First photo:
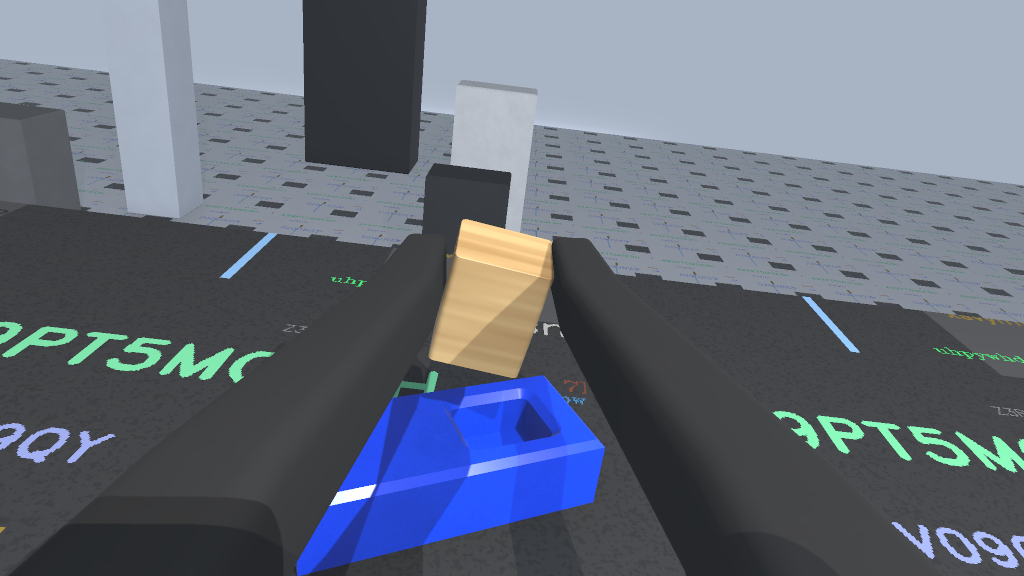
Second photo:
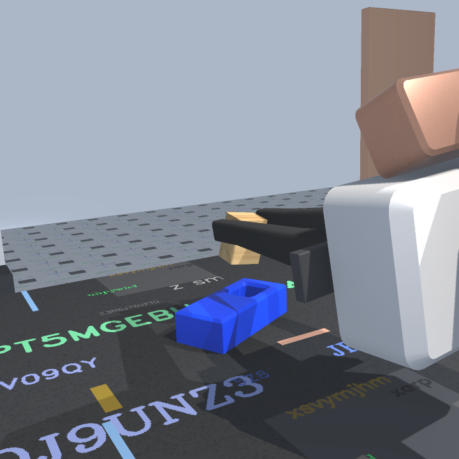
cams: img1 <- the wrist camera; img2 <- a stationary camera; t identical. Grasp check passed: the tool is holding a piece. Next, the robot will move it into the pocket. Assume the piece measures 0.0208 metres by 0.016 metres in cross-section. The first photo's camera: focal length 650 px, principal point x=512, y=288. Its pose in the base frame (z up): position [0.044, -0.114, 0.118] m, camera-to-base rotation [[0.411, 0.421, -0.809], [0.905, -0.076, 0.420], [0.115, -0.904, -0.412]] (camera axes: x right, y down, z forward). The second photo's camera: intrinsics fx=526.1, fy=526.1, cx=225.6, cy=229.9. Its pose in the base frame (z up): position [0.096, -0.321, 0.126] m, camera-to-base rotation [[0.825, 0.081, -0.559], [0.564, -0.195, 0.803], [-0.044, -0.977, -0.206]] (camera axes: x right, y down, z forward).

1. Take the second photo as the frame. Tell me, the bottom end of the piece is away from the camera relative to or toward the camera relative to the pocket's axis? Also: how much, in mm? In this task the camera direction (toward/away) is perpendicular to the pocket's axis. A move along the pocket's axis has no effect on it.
Toward, 8.2 mm
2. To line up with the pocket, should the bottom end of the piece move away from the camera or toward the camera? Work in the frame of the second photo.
Away
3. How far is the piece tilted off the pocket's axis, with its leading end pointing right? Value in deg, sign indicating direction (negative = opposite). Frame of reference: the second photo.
-13
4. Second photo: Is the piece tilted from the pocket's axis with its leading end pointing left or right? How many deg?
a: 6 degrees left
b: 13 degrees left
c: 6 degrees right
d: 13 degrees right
b
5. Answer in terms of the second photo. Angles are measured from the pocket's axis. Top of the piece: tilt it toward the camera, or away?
Away
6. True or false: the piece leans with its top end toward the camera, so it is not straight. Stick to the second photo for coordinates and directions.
True
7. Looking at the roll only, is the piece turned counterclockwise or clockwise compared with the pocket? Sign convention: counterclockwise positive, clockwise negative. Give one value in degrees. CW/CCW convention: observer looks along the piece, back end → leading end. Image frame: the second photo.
-24
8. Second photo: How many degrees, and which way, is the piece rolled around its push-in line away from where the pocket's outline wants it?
24° clockwise.
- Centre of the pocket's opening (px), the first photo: x=501, y=416
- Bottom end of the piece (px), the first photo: x=475, y=346
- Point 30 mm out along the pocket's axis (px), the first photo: x=515, y=312
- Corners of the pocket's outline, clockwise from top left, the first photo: x=448, y=403, x=526, y=391, x=556, y=430, x=473, y=445
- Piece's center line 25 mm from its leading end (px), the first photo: x=502, y=260
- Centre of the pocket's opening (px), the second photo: x=247, y=289
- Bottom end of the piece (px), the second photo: x=238, y=259
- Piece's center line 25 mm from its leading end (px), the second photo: x=246, y=221
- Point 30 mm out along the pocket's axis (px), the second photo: x=245, y=243
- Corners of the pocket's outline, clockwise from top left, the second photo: x=226, y=292, x=245, y=282, x=268, y=286, x=250, y=296
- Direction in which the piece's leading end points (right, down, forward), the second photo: [-0.18, 0.95, 0.27]
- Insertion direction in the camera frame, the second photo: [0.04, 0.98, 0.21]
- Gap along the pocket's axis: 22.0 mm
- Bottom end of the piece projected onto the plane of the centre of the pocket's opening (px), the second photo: x=239, y=293
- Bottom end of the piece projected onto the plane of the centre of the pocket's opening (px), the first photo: x=467, y=423
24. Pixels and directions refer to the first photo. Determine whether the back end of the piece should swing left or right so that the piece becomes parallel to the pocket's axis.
Left
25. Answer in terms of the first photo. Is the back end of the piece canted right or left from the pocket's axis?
Right
